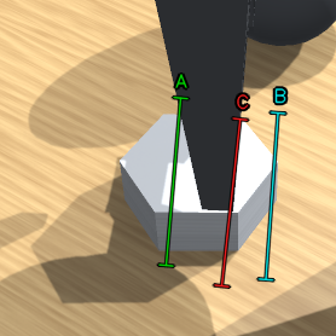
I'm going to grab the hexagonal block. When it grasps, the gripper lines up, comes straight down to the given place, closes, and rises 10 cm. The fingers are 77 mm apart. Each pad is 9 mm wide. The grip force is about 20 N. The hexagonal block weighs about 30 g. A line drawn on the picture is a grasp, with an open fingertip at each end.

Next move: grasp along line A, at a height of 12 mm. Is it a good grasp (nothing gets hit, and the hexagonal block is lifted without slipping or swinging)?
Yes
